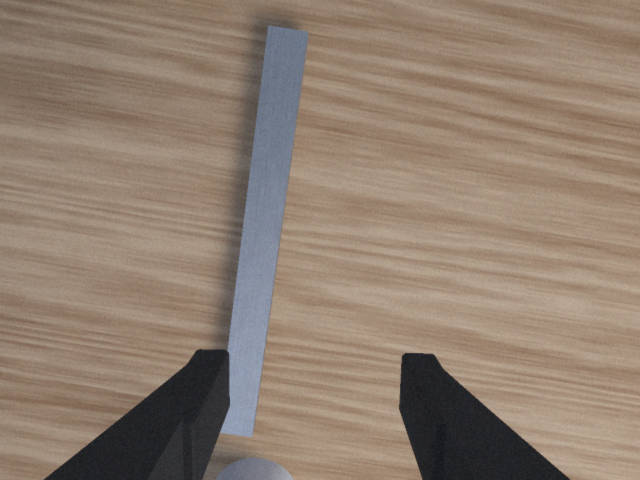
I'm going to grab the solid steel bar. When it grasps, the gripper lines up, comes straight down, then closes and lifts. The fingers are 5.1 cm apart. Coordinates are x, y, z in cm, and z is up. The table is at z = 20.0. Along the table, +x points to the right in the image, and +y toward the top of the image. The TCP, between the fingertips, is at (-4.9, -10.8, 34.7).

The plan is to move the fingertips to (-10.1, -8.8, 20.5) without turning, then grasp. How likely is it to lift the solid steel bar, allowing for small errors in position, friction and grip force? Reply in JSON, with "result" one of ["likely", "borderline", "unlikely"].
{"result": "unlikely"}
